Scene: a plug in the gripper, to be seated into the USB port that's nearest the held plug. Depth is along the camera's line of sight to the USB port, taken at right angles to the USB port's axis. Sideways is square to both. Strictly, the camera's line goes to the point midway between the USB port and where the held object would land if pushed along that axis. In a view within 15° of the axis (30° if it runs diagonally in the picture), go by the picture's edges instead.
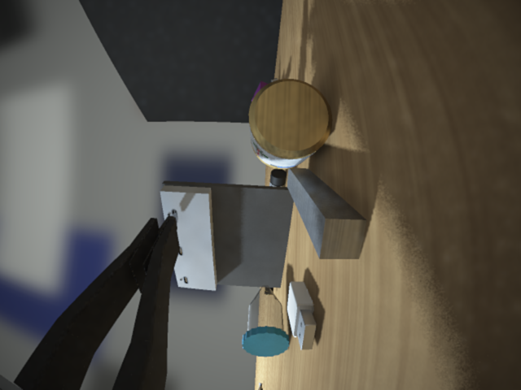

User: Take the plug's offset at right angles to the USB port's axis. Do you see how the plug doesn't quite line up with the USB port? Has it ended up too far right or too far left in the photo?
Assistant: It's ended up too far right.
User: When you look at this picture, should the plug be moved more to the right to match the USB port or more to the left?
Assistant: left
